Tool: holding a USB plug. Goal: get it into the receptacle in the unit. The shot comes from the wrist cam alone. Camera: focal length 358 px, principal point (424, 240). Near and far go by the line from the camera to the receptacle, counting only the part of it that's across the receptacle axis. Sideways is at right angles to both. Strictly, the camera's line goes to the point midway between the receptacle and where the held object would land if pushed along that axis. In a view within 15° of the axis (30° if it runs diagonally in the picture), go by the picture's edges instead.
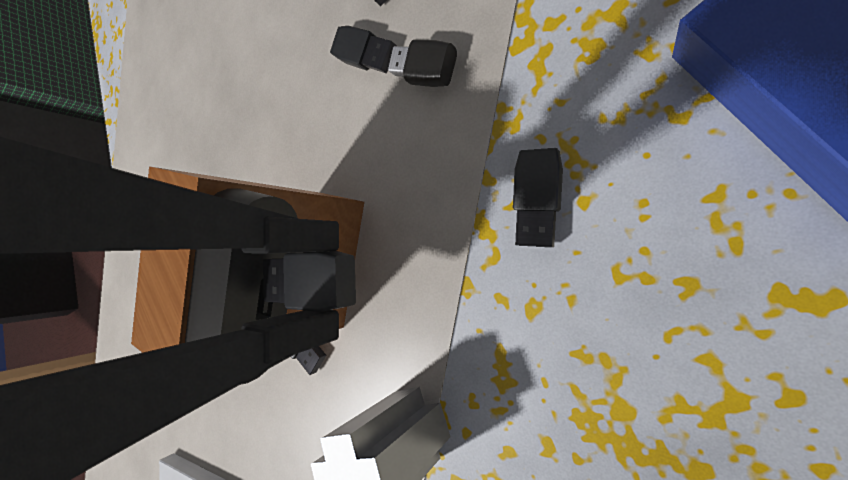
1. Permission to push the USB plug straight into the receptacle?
No. Tilt the USB plug's back end 11.2° down in the image and 11.8° away from the camera, pivoting on its leading end. Move the USB plug 5 mm down in the image and 4 mm away from the camera. Then guide it straight in.
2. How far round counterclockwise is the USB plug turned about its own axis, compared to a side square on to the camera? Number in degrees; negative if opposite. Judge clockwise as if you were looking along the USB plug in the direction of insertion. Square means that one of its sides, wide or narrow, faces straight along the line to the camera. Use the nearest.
5.4
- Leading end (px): (270, 279)
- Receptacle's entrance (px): (266, 298)
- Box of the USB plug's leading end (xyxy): [262, 258, 277, 301]
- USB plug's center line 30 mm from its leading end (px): (340, 280)
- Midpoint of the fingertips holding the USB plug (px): (327, 279)
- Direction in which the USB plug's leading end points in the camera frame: [-0.81, 0.06, 0.58]
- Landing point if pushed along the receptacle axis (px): (264, 277)
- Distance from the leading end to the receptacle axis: 7 mm
